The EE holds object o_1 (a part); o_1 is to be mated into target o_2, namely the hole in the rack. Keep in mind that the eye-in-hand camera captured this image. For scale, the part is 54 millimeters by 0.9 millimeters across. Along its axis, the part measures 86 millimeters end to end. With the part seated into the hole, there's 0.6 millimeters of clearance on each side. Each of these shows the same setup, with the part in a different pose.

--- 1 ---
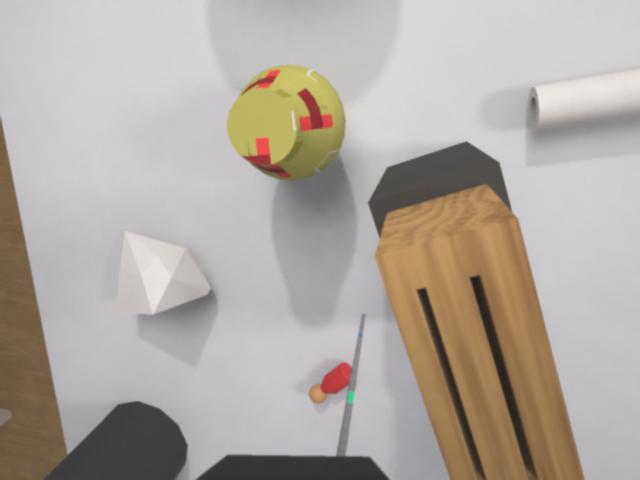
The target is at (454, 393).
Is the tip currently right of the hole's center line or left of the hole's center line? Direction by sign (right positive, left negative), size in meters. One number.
-0.0251

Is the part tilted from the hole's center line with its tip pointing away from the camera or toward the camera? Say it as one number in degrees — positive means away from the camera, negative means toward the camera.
3

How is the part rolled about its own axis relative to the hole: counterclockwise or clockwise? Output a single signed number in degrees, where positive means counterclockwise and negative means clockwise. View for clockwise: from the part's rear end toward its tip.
-28

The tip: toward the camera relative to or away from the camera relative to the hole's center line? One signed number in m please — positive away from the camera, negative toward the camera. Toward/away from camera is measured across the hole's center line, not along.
0.0061
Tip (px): (345, 413)
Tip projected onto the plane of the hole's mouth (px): (348, 399)
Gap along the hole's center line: 0.0052 m

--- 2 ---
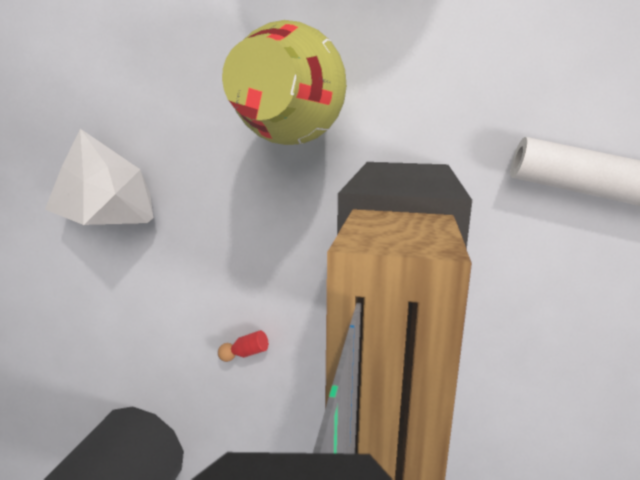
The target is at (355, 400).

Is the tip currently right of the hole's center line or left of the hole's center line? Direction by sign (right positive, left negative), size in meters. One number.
0.0000

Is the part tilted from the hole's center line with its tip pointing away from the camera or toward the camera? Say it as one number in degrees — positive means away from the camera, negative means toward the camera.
0

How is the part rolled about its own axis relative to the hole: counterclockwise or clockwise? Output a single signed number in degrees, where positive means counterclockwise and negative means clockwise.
0

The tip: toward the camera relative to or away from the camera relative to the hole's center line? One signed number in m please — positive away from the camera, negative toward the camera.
0.0000
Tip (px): (354, 405)
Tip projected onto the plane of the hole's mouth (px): (355, 400)
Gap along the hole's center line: 0.0018 m

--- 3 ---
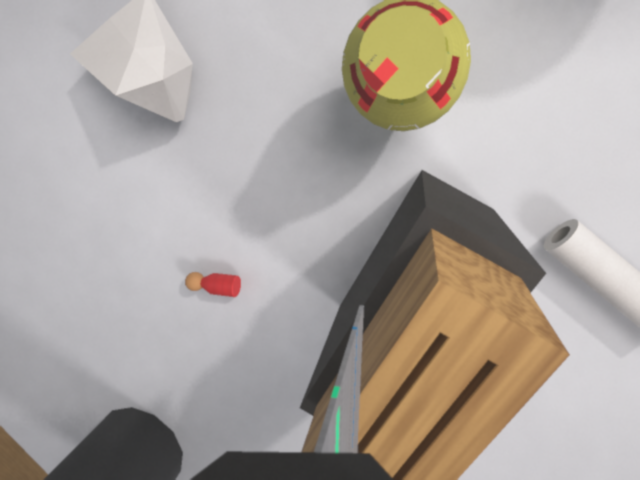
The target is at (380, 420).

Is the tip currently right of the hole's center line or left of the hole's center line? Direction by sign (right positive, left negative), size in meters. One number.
-0.0059

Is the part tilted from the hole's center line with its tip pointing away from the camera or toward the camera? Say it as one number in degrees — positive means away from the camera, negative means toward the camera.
0

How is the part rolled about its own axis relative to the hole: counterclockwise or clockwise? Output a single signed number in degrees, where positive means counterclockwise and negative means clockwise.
27

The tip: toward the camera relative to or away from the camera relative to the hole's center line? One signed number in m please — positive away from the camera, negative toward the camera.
-0.0024
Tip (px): (357, 407)
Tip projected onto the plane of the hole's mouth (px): (357, 407)
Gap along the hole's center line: 0.0003 m

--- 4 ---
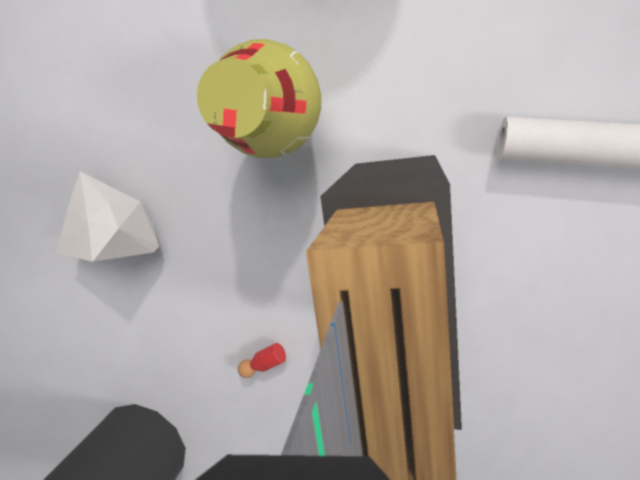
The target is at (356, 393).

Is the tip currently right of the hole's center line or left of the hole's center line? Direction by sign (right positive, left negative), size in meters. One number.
0.0000

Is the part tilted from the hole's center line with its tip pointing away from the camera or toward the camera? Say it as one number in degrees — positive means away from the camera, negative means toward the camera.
0

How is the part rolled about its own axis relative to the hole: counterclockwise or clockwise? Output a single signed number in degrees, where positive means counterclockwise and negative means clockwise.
0

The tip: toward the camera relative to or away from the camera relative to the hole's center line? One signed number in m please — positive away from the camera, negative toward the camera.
0.0000
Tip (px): (354, 404)
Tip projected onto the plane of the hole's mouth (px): (356, 393)
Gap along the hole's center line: 0.0042 m

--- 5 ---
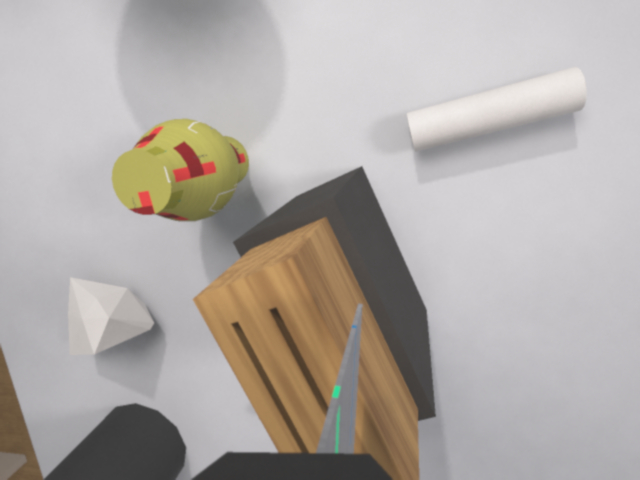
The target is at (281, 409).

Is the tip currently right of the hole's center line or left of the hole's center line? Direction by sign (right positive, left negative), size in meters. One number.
0.0173

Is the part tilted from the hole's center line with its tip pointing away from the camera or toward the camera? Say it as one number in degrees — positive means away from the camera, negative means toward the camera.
0

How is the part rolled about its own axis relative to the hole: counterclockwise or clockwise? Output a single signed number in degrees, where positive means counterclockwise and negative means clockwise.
-27

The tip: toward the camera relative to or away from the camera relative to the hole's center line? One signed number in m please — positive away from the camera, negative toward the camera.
-0.0150
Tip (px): (354, 405)
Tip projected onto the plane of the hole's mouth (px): (358, 387)
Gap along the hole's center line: 0.0068 m

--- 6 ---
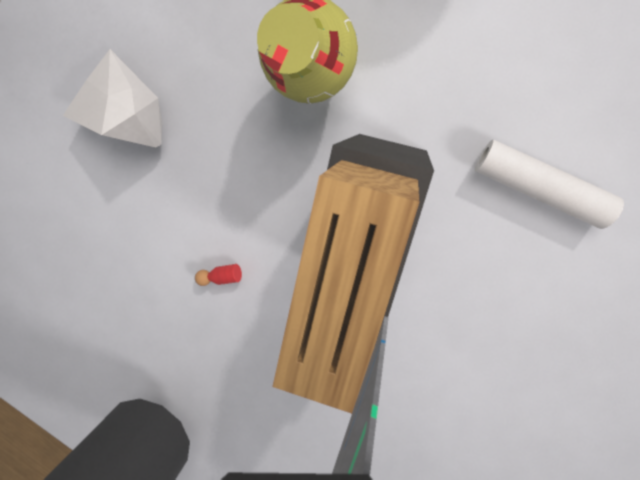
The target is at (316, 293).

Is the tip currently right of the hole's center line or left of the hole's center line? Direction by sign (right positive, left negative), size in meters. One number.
0.0206

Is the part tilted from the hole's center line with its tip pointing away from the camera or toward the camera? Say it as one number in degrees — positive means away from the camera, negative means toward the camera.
0

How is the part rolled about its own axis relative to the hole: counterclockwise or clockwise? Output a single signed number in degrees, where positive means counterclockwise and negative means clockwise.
-1

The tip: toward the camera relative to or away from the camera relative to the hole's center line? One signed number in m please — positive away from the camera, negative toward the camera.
0.0069
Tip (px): (354, 411)
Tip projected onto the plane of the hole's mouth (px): (369, 332)
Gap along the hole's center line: 0.0378 m

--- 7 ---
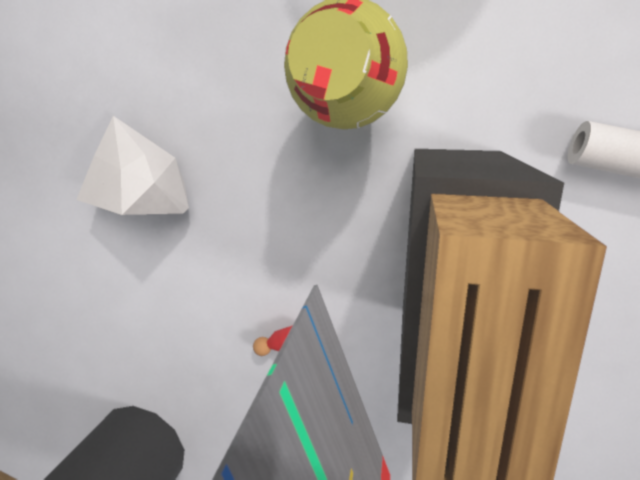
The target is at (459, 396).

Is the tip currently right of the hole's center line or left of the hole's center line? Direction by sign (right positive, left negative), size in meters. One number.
-0.0236

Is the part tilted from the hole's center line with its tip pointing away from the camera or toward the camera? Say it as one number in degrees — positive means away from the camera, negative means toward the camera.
-1

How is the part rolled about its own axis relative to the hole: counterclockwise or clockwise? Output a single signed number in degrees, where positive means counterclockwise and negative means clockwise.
20
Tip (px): (354, 385)
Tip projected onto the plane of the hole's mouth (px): (355, 383)
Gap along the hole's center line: 0.0010 m

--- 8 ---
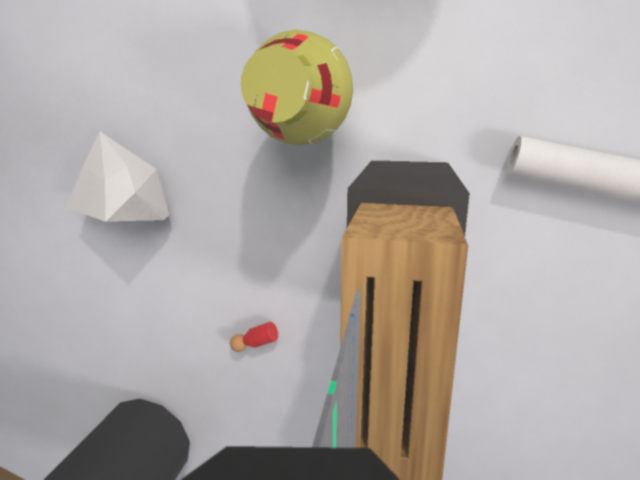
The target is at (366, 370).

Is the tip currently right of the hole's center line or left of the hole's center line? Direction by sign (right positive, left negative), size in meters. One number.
-0.0018

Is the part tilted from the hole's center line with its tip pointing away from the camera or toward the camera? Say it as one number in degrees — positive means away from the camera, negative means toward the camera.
-4

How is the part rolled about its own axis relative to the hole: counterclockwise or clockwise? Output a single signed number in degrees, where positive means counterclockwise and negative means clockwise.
0

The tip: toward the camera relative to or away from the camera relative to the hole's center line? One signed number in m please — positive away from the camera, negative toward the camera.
-0.0047
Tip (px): (355, 391)
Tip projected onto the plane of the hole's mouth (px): (363, 354)
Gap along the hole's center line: 0.0157 m
